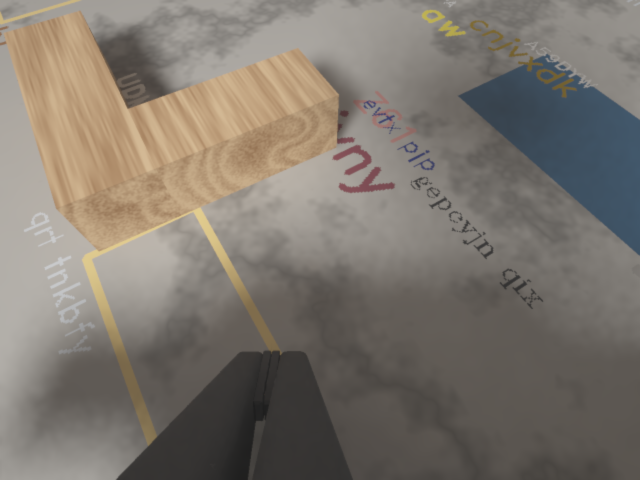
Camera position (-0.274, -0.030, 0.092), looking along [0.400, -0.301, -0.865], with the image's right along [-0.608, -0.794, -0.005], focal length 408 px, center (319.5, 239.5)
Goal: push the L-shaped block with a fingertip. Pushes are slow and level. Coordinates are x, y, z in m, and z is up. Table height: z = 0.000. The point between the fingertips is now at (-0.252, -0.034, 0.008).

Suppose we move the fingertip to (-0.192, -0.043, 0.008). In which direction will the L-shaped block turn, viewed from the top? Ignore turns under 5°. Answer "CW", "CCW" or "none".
none

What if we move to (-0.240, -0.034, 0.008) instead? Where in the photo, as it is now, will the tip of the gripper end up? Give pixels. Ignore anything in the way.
(242, 316)

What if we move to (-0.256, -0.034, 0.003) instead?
(287, 382)
